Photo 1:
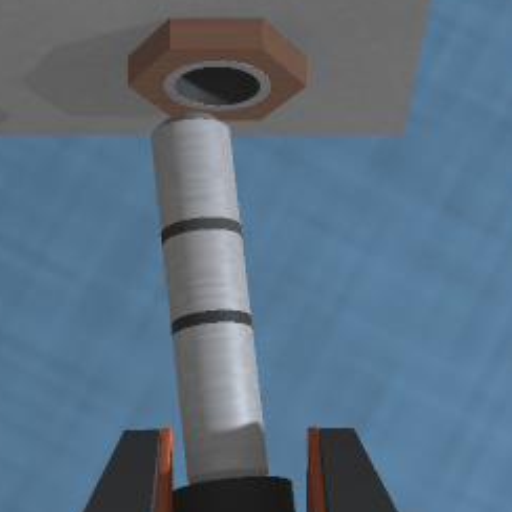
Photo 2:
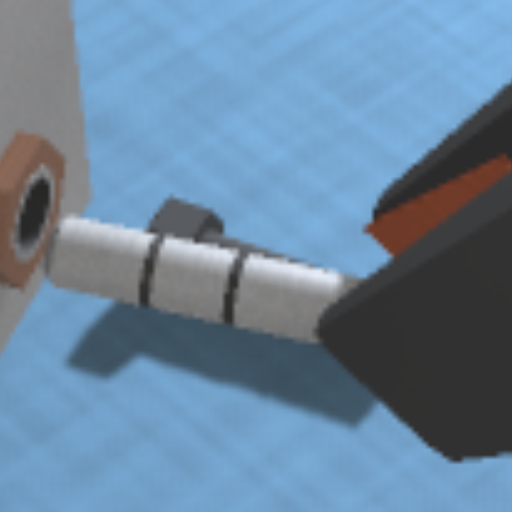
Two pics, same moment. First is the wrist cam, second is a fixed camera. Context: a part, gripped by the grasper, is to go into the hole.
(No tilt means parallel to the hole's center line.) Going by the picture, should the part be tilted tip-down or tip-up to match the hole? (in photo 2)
tip-up
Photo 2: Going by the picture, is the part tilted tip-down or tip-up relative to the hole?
tip-down
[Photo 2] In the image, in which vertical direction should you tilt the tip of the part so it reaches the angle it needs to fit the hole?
Up
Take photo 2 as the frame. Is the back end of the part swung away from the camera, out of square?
Yes
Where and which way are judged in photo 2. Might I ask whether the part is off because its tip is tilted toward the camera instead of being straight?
Yes
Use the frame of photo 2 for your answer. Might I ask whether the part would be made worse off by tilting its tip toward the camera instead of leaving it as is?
Yes
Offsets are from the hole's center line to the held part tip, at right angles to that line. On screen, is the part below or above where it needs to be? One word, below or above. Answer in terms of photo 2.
below
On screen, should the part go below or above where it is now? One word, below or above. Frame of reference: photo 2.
above
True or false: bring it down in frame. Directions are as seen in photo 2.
False
